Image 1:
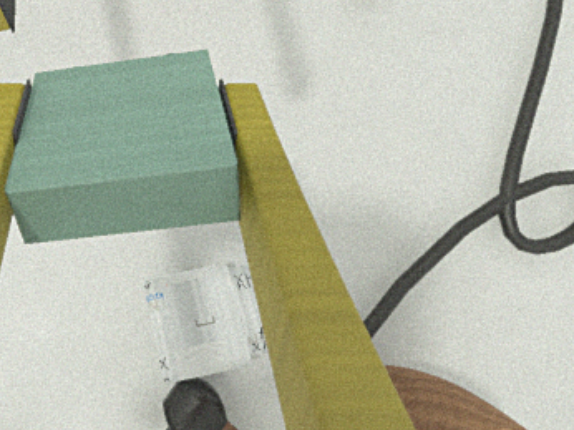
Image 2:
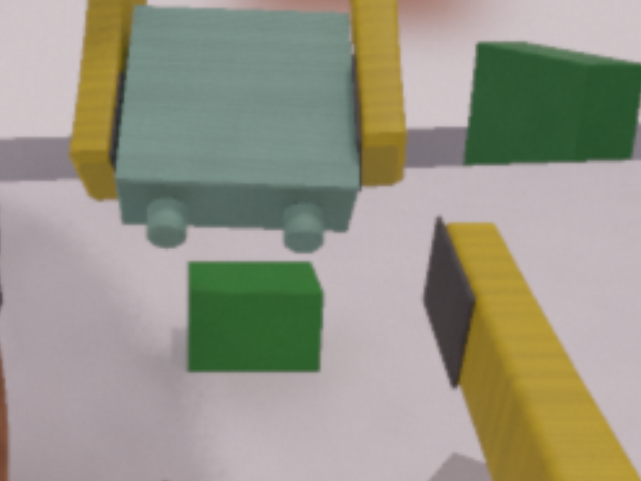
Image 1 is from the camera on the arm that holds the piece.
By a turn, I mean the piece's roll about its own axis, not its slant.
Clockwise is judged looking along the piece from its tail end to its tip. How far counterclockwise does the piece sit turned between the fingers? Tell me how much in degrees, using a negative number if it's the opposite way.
9
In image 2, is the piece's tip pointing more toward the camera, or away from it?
toward
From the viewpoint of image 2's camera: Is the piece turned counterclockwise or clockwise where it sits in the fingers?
clockwise
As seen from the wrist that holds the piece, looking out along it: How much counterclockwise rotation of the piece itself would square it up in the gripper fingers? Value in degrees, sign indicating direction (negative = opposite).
-9
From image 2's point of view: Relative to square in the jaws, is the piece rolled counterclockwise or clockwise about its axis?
clockwise
